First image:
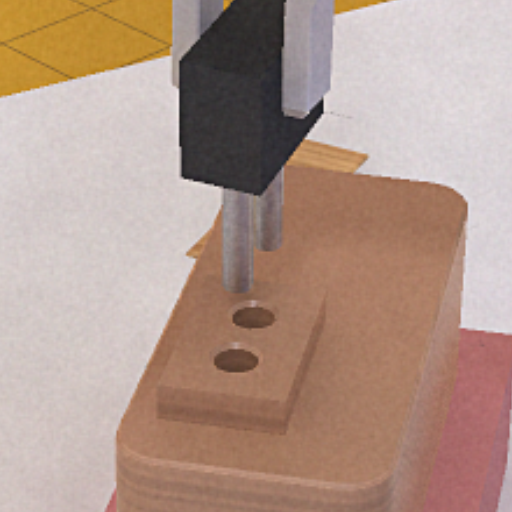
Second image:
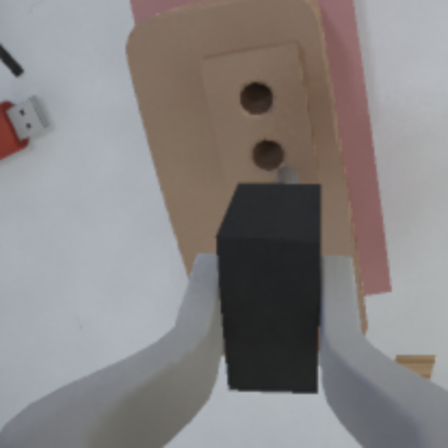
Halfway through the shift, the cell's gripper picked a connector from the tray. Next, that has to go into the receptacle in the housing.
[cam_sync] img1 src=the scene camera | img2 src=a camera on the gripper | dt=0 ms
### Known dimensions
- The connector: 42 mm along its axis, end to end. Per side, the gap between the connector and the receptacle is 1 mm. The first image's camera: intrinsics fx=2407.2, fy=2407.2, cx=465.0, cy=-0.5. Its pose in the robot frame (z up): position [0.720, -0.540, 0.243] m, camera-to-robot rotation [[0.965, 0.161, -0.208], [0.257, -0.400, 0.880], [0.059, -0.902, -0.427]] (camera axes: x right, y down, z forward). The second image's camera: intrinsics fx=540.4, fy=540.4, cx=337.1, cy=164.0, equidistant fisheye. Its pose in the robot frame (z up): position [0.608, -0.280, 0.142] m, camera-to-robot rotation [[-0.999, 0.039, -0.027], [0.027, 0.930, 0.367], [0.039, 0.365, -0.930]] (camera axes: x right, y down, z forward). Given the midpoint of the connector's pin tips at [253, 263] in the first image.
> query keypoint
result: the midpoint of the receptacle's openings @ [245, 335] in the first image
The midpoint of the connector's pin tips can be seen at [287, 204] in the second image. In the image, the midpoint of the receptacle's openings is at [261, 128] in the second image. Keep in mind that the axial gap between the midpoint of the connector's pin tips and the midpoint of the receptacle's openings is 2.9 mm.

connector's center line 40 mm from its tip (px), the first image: [254, 43]
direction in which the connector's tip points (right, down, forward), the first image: [-0.05, 0.87, 0.49]
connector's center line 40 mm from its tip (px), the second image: [271, 314]
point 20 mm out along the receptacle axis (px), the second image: [250, 166]
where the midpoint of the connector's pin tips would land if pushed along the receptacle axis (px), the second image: [287, 198]
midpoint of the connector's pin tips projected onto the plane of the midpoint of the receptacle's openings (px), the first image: [252, 279]

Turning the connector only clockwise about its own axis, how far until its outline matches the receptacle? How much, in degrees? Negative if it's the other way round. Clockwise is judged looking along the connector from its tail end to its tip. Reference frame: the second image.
-10

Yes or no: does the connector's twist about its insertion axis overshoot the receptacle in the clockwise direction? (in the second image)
Yes

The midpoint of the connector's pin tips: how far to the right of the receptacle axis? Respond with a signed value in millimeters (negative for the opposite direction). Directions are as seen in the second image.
7.8

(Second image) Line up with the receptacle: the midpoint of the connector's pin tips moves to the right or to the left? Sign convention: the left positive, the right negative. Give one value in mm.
7.8

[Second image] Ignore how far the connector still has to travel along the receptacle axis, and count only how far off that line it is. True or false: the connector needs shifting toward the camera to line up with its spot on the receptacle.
True

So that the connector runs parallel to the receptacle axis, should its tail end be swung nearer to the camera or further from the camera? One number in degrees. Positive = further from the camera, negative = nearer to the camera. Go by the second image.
4

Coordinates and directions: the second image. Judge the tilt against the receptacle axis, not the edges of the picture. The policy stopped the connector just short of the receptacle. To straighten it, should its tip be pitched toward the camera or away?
Its tip should be pitched toward the camera.

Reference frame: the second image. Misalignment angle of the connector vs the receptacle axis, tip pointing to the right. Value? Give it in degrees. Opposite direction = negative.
1

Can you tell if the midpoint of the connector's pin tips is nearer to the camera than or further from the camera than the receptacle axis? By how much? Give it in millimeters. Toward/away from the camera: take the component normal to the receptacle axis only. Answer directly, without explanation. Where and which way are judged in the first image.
further, 16.0 mm

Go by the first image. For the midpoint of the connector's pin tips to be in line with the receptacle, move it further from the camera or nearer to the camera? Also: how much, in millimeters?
nearer, 16.0 mm
